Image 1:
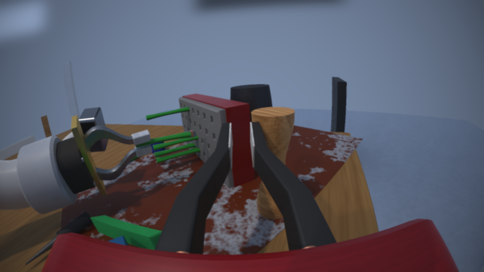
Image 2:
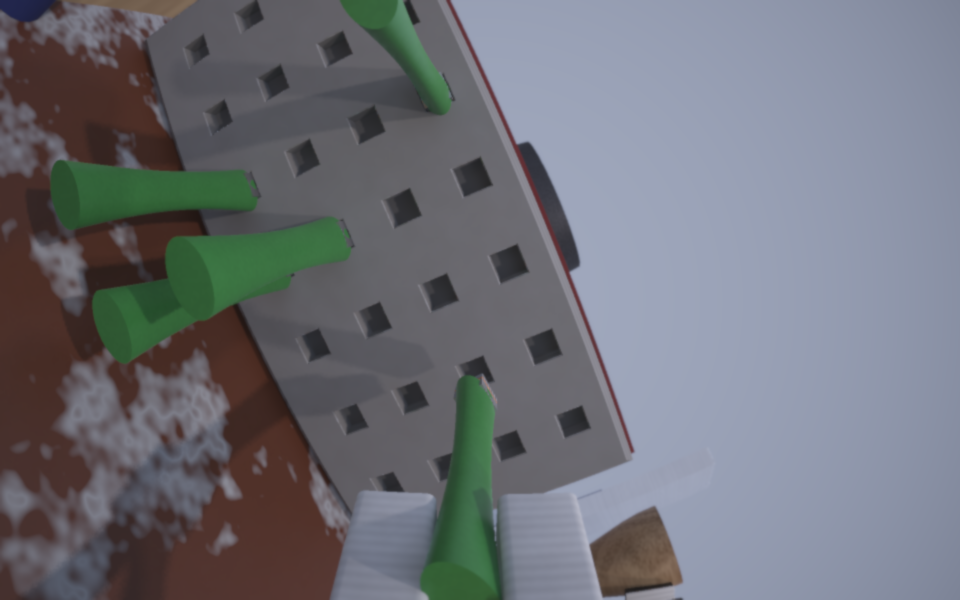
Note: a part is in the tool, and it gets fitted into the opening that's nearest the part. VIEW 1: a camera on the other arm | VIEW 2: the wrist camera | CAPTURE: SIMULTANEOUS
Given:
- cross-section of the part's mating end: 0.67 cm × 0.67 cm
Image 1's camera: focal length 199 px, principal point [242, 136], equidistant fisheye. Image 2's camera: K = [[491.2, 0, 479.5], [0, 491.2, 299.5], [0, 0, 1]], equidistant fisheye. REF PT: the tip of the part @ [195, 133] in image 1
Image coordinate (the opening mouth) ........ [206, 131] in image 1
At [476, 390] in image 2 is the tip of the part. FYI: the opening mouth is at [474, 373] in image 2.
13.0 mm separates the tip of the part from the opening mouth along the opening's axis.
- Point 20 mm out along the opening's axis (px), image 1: [189, 135]
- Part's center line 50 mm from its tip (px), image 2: [468, 513]
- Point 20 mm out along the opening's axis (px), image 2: [469, 406]
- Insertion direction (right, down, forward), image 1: [0.86, -0.23, 0.45]
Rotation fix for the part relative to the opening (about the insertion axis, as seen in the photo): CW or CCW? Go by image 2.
CW
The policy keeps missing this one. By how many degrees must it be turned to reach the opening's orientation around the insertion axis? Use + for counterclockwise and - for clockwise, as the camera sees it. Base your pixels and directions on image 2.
-6°
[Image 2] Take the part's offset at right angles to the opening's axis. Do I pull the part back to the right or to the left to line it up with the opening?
left
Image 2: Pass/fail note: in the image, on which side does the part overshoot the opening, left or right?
Right
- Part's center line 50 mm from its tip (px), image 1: [151, 141]
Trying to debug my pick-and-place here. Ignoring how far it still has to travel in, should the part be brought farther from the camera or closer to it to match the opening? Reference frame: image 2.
Farther
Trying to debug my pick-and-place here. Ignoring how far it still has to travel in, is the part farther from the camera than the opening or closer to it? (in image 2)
Closer
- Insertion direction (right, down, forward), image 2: [0.04, -0.20, 0.98]
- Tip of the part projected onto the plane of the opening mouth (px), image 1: [206, 130]
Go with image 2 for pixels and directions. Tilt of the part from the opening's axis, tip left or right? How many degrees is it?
Left, 1°
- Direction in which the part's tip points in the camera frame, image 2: [0.01, -0.14, 0.99]
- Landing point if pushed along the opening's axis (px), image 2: [479, 370]
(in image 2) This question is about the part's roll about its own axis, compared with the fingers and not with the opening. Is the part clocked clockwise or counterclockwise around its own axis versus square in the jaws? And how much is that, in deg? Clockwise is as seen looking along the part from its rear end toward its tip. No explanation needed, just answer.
Counterclockwise, 29°
